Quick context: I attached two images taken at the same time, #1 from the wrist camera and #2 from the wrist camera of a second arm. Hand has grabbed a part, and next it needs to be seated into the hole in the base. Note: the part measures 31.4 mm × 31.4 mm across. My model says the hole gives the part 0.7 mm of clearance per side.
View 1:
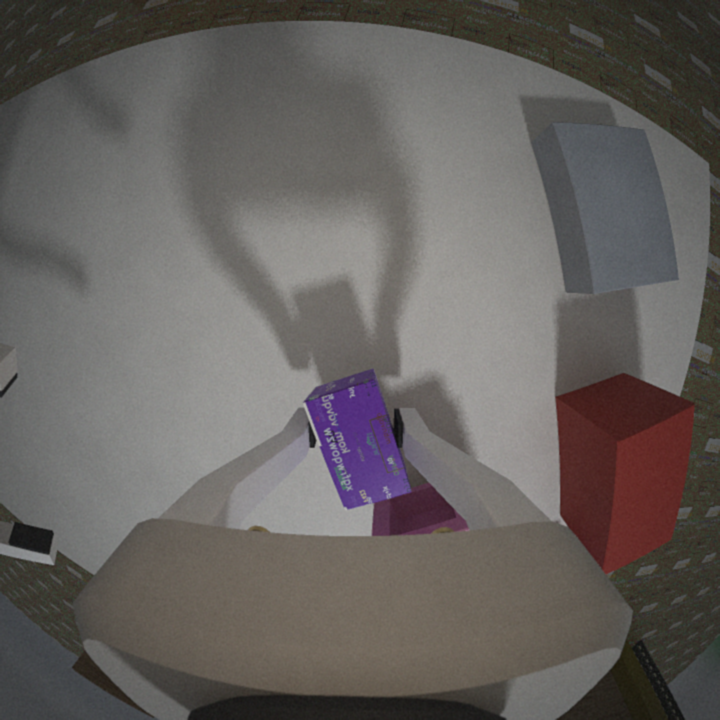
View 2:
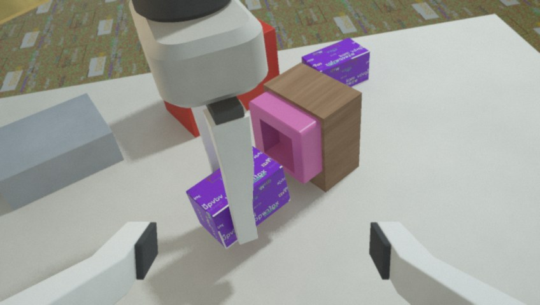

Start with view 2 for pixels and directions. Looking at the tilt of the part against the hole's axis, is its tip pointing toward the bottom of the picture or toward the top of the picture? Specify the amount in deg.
1° up

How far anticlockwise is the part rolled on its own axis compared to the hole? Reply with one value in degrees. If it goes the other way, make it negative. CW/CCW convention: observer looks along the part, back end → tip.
4
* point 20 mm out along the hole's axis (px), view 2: [255, 160]

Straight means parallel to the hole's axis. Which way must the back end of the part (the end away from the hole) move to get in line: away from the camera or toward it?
Toward it

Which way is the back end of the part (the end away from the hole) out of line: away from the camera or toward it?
Away from the camera

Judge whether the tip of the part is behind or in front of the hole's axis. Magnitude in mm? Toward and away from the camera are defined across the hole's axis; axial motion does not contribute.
9.6 mm in front

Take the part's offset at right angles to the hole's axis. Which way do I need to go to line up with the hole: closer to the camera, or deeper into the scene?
Deeper into the scene.
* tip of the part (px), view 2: [271, 172]
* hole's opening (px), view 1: [420, 508]
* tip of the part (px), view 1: [377, 486]
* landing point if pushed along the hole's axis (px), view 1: [390, 515]
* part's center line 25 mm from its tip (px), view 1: [361, 442]
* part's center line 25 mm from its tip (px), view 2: [242, 193]
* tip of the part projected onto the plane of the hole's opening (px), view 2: [292, 157]
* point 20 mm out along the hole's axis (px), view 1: [408, 477]

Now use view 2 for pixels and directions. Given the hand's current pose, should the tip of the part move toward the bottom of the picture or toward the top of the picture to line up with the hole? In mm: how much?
12.8 mm up

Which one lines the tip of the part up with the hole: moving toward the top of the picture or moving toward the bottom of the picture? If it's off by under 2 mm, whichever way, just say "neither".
up
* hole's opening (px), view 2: [277, 146]
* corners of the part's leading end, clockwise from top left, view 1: [350, 481], [404, 465], [410, 492], [346, 510]
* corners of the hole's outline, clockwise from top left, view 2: [259, 118], [291, 139], [294, 173], [264, 152]
